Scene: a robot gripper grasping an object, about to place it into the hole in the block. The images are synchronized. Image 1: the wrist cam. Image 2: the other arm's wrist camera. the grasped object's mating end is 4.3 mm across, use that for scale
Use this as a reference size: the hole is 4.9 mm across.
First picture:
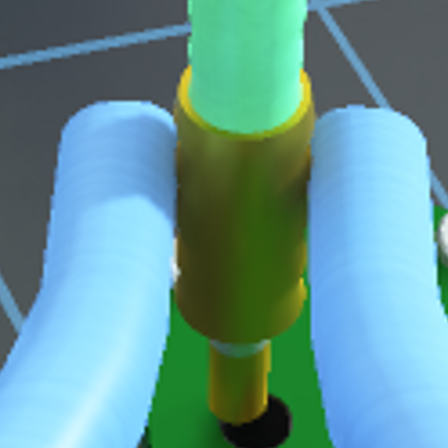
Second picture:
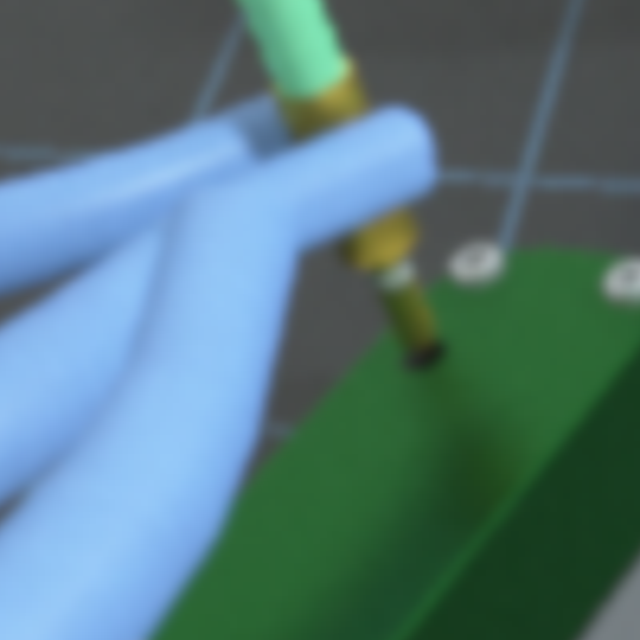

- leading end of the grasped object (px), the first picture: (237, 401)
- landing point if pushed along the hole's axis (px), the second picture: (421, 347)
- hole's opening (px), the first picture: (256, 421)
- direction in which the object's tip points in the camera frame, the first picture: [-0.03, 0.63, 0.77]

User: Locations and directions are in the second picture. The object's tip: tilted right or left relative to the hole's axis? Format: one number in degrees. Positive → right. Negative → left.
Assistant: -2

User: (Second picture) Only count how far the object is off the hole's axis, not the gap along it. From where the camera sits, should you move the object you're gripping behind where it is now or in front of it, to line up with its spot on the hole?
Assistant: In front

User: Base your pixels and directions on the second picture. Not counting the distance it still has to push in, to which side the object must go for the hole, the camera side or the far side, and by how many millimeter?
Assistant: To the camera side, 1.7 mm.
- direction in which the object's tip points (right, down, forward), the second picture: [0.27, 0.79, 0.55]
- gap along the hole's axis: 1.1 mm
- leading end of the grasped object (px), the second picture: (418, 339)
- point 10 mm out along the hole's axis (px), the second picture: (389, 280)
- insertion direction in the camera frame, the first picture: [-0.02, 0.60, 0.80]
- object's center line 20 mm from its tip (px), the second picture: (352, 180)
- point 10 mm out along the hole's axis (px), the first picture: (258, 341)
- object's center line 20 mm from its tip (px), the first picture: (241, 218)
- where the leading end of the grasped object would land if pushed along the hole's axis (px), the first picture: (236, 409)
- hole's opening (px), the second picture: (424, 356)

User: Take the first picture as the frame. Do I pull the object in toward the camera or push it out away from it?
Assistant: Pull it in toward the camera, 1.0 mm.

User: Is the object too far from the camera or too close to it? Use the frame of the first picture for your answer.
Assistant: Too far from the camera, by 1.0 mm.
